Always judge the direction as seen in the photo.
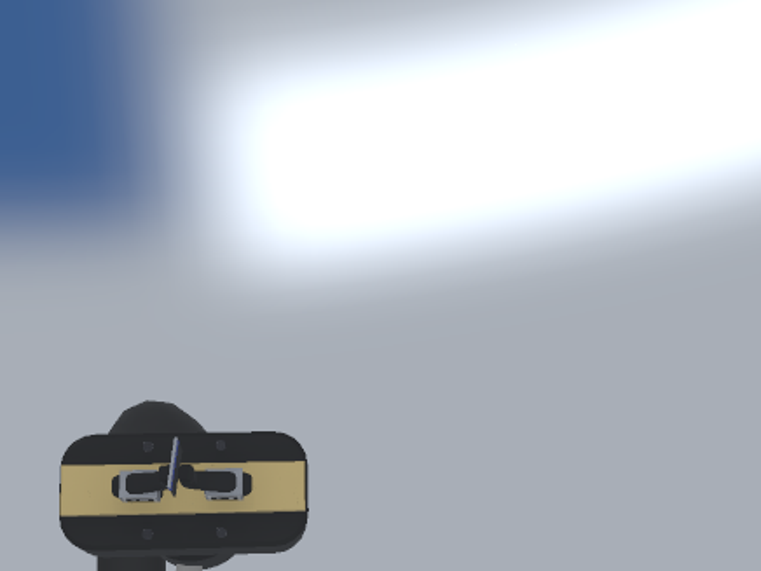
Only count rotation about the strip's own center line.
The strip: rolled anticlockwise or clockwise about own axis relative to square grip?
Clockwise
